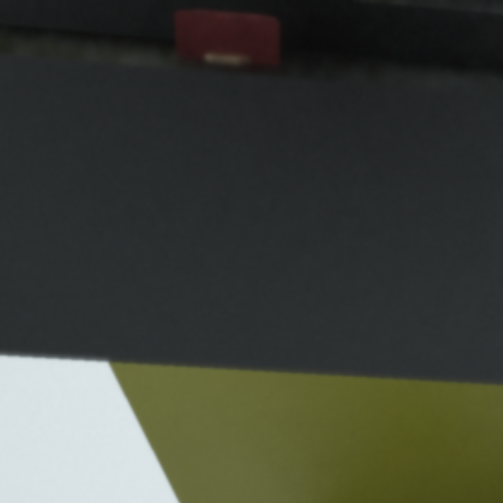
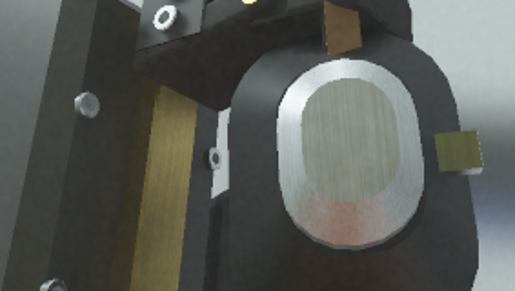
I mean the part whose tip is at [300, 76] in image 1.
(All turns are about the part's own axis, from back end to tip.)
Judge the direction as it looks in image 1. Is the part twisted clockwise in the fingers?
yes
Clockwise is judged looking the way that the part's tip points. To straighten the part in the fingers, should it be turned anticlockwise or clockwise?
anticlockwise
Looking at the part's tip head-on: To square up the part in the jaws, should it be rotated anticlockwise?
no
